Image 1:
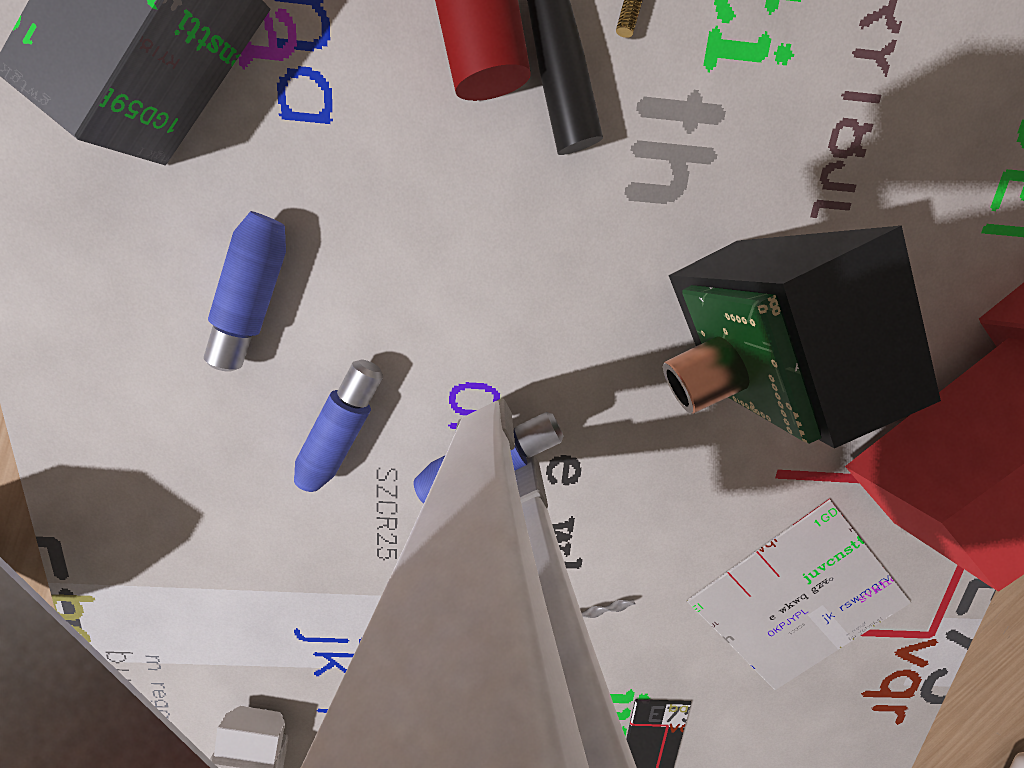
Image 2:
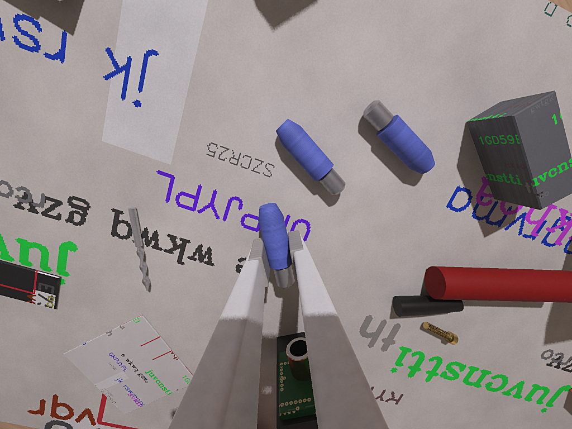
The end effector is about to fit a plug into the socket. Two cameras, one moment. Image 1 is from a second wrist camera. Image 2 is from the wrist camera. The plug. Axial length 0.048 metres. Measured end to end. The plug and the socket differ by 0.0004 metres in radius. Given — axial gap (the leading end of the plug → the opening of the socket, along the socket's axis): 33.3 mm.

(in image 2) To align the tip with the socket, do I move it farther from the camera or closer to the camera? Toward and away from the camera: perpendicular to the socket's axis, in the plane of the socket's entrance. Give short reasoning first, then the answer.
Image 2: tip at (286, 284), socket at (299, 348)
Image 1: tip at (558, 424), socket at (677, 388)
Let g be the gap along the axis, d the offset away from image 2's camera, and s the offset to the right in image 2
s ≈ 1.2 mm
In image 2 it looks 32.6 mm out along the axis: 0.7 g + 0.71 d = 32.6
In image 1 it looks 35.1 mm out along the axis: 0.97 g + 0.22 d - 0.08 s = 35.1
Solving: g = 33.3 mm, d = 13.1 mm
Answer: Closer

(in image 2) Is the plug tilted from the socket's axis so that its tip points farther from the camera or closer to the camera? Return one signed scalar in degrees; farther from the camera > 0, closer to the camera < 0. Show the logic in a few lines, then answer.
Tip at (286, 284)
30 mm back along its center line: (275, 237)
If it were straight, that would be at (275, 237)
The difference has a component of 0.0 px farther from the camera
At about 0.66 px/mm, that's 0.0 / 0.66 = 0.0 mm
Its back end leans asin(0.0 / 30) = 0° that way
Answer: 0
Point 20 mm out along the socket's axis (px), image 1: (609, 420)
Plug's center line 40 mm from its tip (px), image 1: (443, 480)
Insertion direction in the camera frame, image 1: [0.89, -0.44, -0.10]
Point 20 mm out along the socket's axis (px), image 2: (292, 319)
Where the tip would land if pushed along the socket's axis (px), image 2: (297, 330)
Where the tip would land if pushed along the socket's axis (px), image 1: (659, 375)

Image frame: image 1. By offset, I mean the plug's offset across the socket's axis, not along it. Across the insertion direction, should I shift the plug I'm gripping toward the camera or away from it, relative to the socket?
I should shift it toward the camera.

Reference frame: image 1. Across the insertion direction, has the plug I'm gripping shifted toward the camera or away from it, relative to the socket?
It has shifted away from the camera.
